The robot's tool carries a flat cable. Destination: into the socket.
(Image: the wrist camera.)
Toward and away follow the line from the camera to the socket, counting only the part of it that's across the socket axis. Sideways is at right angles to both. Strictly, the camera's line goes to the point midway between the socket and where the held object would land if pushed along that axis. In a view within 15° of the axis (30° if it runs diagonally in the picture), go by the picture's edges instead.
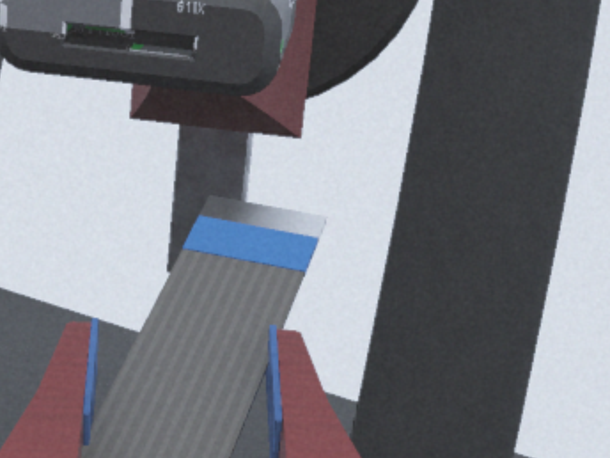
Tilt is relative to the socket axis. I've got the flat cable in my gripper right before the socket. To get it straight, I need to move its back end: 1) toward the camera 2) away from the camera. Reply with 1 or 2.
1
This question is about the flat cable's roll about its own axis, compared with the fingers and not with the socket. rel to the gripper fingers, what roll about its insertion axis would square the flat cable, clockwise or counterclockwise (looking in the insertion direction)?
clockwise
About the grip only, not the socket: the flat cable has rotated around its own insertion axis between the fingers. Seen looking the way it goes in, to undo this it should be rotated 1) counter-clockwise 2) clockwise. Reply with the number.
2
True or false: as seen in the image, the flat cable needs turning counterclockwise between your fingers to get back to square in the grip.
False
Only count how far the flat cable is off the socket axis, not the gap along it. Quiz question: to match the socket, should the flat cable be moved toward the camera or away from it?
Toward it
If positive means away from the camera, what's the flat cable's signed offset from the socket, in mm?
+7.8 mm
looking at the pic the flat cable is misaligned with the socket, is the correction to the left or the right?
to the left
